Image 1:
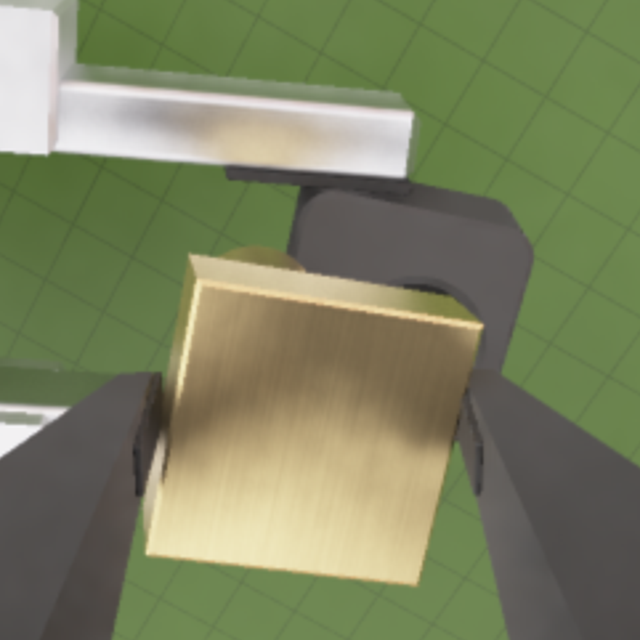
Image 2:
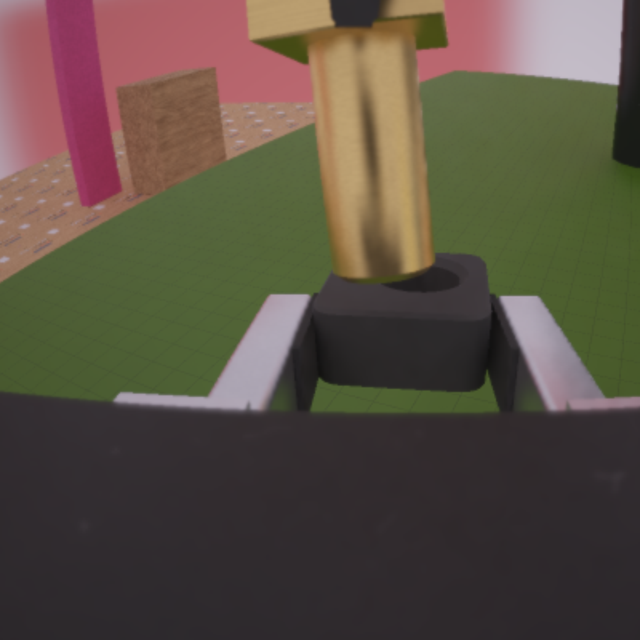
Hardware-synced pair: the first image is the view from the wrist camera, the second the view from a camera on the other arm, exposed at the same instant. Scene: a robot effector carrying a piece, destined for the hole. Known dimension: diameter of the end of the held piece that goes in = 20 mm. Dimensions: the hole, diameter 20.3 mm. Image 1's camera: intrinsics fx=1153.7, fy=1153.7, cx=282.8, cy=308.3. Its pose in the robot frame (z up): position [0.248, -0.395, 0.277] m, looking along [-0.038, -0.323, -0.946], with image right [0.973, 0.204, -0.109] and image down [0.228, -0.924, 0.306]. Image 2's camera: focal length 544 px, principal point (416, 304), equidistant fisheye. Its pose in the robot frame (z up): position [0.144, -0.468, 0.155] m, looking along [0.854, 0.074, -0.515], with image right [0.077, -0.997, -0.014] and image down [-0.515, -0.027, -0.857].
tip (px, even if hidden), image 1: (252, 306)
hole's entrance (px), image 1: (414, 344)
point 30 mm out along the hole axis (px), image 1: (433, 422)
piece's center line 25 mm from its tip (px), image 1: (274, 354)
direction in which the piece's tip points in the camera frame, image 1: [-0.14, -0.26, 0.95]
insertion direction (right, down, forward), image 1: [0.02, -0.35, 0.94]
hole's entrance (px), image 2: (420, 272)
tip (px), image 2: (384, 272)
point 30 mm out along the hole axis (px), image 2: (422, 152)
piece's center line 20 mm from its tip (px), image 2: (373, 169)
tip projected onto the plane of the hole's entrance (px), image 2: (385, 323)
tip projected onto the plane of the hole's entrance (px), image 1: (255, 282)

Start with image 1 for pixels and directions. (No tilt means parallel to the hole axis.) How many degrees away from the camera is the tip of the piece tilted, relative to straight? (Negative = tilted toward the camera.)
4°

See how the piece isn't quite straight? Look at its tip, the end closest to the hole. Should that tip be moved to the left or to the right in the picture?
Right

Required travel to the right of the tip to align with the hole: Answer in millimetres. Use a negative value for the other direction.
25.7

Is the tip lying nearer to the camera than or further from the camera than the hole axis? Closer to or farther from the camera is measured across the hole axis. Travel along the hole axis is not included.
nearer
